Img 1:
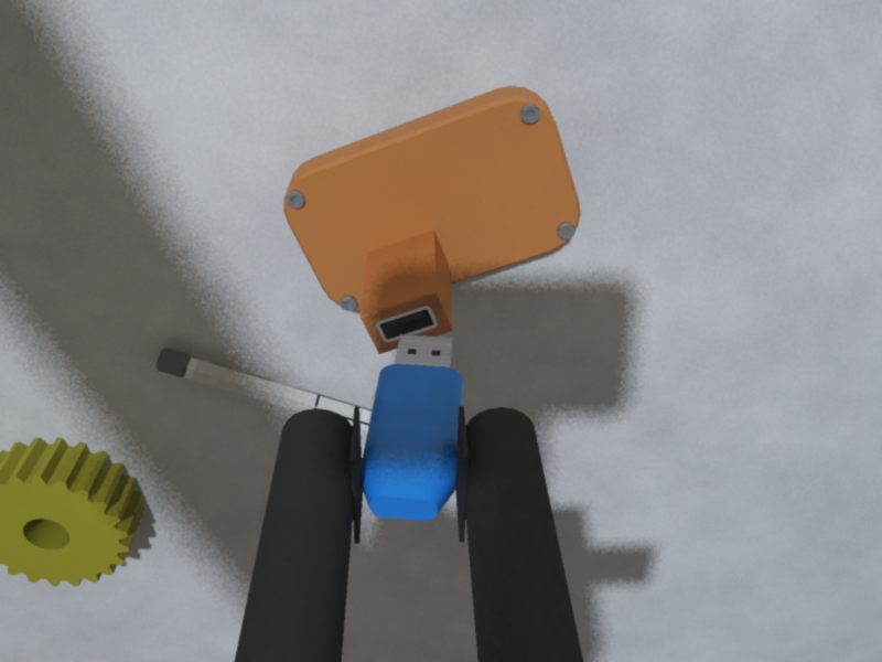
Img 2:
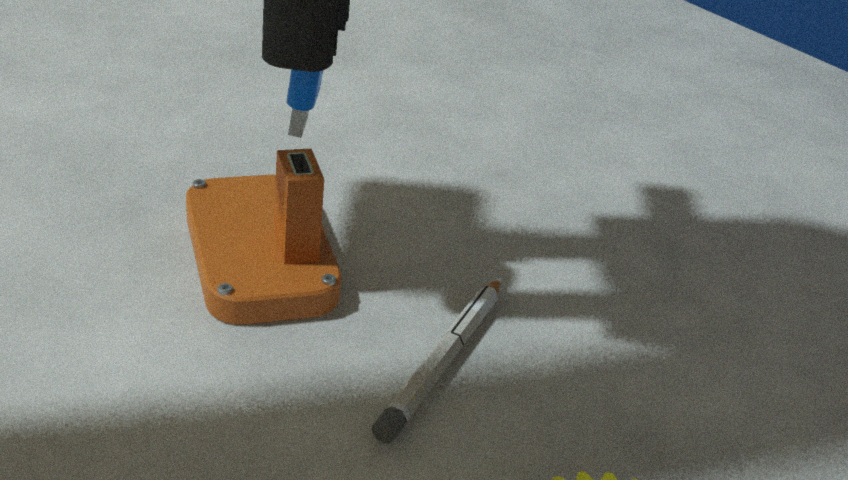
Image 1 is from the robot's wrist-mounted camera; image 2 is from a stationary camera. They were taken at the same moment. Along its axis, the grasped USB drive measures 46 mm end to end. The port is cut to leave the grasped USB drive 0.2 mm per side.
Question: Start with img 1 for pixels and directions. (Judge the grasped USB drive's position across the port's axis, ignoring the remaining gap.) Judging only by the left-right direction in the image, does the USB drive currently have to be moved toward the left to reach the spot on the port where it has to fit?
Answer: Yes

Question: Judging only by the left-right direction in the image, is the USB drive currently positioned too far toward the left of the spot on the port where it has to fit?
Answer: No

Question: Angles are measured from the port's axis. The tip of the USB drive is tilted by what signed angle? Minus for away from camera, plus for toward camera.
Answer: +7°

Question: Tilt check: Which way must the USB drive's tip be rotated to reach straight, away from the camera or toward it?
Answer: The tip must be rotated 7° away from the camera.

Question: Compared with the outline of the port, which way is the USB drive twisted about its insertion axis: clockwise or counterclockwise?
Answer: It's twisted clockwise.

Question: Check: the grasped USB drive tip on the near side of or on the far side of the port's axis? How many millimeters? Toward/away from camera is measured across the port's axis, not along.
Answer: 2 mm to the near side

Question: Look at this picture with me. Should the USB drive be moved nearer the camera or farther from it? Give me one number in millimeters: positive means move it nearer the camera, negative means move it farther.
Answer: -2 mm

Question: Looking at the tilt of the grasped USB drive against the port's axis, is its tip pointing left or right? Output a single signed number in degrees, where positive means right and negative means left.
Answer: 5

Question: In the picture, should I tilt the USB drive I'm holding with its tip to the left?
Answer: Yes

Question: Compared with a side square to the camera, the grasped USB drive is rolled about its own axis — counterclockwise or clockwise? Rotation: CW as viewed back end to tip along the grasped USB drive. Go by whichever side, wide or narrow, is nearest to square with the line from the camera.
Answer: counterclockwise

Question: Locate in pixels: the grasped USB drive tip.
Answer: (426, 343)

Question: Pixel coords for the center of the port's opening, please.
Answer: (406, 324)

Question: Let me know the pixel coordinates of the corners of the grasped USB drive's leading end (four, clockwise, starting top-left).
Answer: (399, 333), (453, 337), (452, 352), (400, 349)

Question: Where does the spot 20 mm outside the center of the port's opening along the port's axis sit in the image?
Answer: (405, 374)

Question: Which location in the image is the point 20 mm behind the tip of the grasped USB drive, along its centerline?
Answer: (417, 406)

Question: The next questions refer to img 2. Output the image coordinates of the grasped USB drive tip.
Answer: (297, 126)

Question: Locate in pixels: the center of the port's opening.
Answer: (300, 163)

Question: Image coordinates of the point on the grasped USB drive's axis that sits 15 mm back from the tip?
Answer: (304, 88)

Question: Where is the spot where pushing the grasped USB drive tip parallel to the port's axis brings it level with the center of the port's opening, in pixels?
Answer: (296, 155)

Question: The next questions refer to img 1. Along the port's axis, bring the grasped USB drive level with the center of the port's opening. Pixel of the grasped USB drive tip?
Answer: (426, 317)
